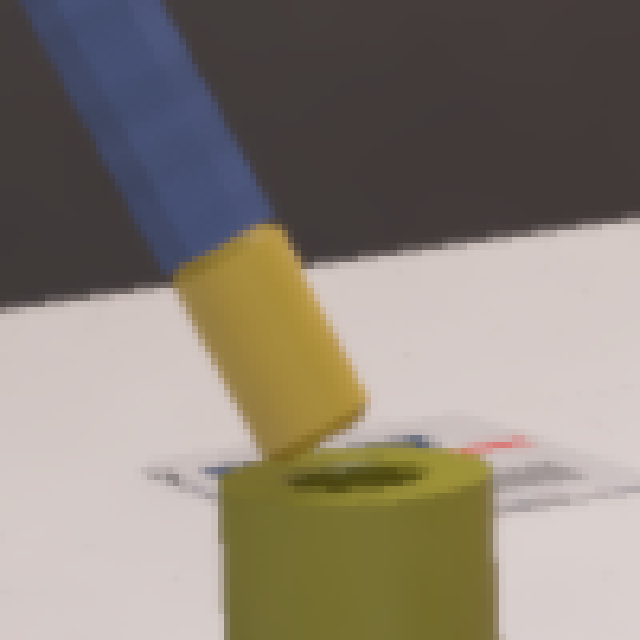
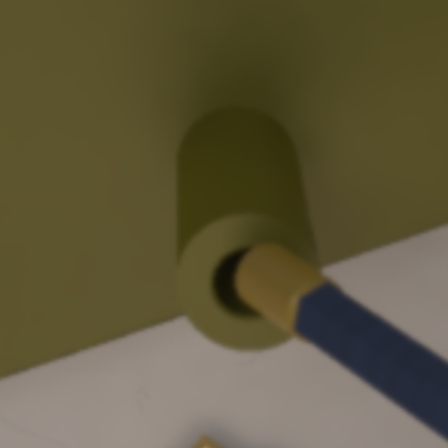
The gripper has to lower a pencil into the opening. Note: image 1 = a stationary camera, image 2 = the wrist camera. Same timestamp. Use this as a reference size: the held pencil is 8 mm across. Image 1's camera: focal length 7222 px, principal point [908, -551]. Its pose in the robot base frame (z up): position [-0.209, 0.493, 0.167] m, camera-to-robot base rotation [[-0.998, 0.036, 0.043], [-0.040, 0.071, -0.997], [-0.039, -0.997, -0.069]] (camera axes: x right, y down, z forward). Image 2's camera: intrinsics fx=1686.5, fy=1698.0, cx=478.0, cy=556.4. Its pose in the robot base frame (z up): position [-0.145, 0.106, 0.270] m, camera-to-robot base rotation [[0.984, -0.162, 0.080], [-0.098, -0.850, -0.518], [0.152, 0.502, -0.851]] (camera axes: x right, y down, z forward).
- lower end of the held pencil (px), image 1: [323, 441]
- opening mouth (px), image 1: [355, 475]
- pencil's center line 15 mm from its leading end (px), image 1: [215, 237]
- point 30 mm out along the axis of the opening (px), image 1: [334, 20]
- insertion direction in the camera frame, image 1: [0.04, 1.00, 0.07]
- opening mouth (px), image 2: [249, 284]
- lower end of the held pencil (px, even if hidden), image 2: [261, 272]
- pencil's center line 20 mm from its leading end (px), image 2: [346, 331]
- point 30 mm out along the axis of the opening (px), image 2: [259, 384]
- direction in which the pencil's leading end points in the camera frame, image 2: [-0.58, -0.45, 0.68]
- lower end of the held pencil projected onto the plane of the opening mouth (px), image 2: [260, 264]
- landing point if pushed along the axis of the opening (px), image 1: [325, 483]
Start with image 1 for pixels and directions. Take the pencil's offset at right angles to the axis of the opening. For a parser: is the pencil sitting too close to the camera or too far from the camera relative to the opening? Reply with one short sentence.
It is too close to the camera.
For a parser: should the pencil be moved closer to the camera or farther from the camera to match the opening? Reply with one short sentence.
It should be moved farther from the camera.
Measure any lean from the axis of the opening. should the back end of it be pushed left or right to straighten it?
right
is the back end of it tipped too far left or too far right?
left
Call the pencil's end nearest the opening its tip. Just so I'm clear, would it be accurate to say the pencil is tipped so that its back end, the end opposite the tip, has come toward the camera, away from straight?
No
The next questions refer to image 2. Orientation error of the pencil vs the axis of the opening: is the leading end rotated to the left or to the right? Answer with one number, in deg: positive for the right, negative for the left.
-26
